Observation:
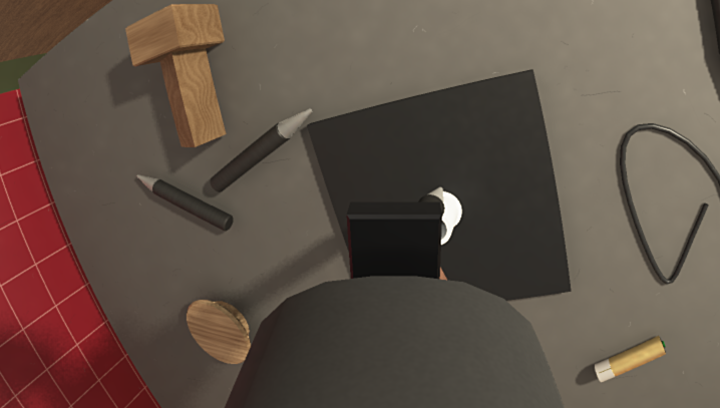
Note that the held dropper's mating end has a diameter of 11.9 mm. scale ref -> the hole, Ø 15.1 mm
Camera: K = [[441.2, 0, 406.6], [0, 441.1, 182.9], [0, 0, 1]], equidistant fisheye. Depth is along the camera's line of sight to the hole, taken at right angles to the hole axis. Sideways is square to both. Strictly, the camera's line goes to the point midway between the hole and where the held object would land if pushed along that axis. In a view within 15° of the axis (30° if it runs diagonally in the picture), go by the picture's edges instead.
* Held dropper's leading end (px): (440, 189)
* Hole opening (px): (433, 229)
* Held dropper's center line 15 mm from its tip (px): (434, 200)
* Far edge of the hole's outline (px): (427, 240)
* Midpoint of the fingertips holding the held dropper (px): (400, 266)
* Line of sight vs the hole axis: 28 degrees
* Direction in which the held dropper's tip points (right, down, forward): [0.24, -0.33, 0.91]
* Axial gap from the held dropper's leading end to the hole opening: 4.8 mm
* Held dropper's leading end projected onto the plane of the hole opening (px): (442, 186)

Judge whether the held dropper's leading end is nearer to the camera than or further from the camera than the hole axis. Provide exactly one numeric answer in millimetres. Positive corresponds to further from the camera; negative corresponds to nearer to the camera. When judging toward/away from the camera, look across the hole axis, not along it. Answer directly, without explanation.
-24.6

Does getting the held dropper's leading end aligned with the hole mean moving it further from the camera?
Yes
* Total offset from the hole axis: 25.2 mm
